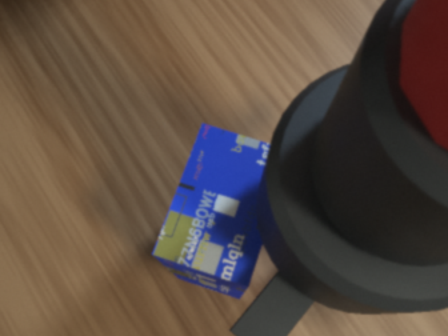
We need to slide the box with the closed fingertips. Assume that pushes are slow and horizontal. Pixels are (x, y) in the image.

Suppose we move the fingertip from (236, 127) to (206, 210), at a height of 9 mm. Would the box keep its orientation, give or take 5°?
No.
